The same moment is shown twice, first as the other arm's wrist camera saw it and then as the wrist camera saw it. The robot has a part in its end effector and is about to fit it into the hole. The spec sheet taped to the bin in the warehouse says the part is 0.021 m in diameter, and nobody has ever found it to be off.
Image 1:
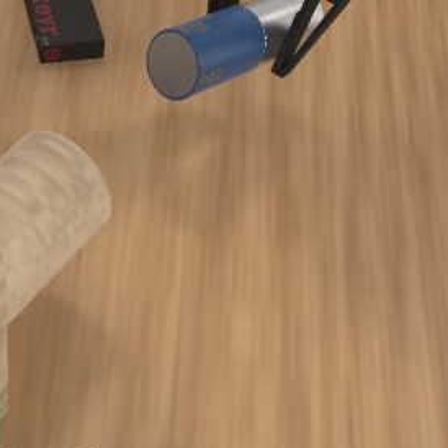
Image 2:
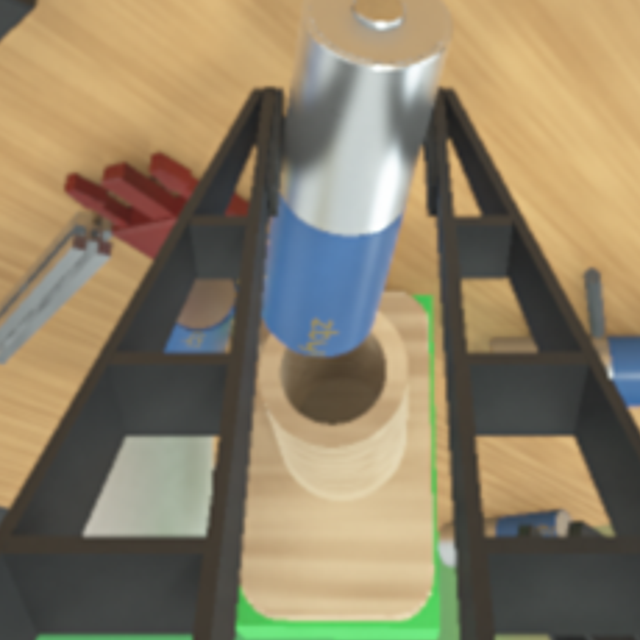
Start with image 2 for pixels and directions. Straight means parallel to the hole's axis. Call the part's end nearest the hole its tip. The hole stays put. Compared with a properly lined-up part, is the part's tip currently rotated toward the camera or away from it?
The tip is rotated 11° toward the camera.
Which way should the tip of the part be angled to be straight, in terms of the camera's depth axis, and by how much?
Away from the camera, 11°
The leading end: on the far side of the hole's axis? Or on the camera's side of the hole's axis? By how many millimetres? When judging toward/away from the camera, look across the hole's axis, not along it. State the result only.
5 mm to the camera's side
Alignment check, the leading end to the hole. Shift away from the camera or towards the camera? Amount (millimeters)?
5 mm away
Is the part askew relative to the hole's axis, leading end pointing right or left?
left
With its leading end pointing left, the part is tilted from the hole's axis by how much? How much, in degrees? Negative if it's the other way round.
12
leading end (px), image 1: (172, 65)
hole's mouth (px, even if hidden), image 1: (63, 182)
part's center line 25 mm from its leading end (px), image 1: (220, 47)
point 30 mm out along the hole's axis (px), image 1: (123, 124)
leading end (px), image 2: (318, 304)
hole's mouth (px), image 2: (333, 369)
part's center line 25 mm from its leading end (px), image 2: (336, 218)
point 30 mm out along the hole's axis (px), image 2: (326, 322)
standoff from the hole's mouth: 55 mm
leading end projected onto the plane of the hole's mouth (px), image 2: (333, 394)
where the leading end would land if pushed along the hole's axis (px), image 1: (64, 168)
